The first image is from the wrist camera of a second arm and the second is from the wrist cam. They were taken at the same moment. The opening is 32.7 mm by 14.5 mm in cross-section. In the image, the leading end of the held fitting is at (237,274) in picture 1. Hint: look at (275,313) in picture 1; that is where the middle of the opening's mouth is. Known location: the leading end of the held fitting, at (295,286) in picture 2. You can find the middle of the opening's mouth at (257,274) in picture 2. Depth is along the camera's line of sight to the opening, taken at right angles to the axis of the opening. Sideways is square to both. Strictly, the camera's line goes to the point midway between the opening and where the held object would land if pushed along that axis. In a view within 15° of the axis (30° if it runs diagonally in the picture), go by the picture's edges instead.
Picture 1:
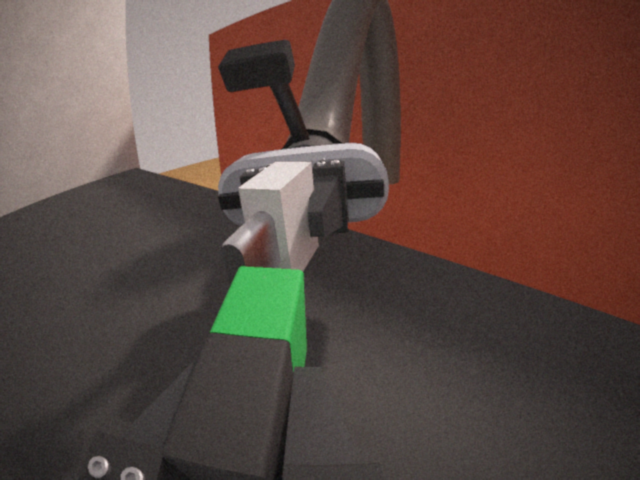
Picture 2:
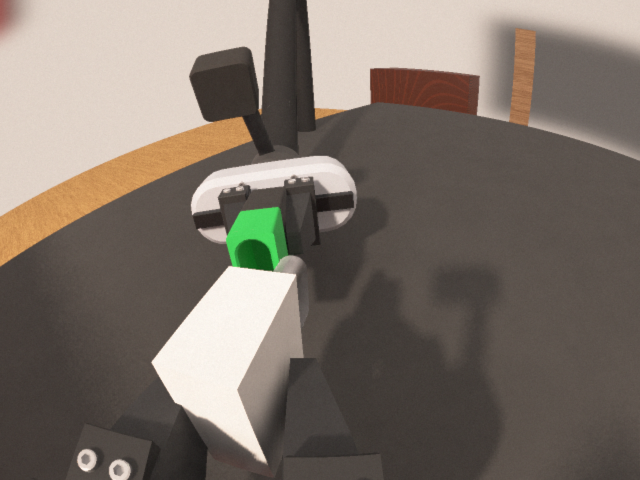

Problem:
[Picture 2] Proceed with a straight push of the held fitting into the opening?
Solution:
Not yet. Swing the held fitting's back end 13° right and 4° to the near side, pivoting on its tip. Twist it 4° counterclockwise, as seen from its back end. Shift the held fitting 16 mm left and 9 mm to the far side. Then guide it straight in.
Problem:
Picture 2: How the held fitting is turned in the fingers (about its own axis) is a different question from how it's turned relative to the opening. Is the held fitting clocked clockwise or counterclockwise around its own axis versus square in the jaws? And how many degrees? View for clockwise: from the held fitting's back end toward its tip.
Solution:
2° counterclockwise
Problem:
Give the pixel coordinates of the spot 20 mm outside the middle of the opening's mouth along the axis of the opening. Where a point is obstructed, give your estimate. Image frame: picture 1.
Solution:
(284,277)
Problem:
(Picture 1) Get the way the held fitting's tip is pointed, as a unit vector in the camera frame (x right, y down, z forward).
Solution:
[-0.31, 0.50, -0.81]
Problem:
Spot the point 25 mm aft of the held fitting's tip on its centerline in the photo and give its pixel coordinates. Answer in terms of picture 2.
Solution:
(273,331)
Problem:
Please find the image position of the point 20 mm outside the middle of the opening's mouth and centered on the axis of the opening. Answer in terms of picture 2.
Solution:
(250,303)
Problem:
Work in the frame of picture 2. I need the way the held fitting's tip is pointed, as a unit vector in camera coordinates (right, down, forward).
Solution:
[0.22, -0.46, 0.86]
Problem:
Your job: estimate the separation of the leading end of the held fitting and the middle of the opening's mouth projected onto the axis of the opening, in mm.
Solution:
16
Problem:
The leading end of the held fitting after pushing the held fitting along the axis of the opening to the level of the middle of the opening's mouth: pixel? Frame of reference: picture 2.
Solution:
(297,264)
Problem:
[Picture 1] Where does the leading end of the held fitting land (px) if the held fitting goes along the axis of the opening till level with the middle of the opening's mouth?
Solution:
(224,302)
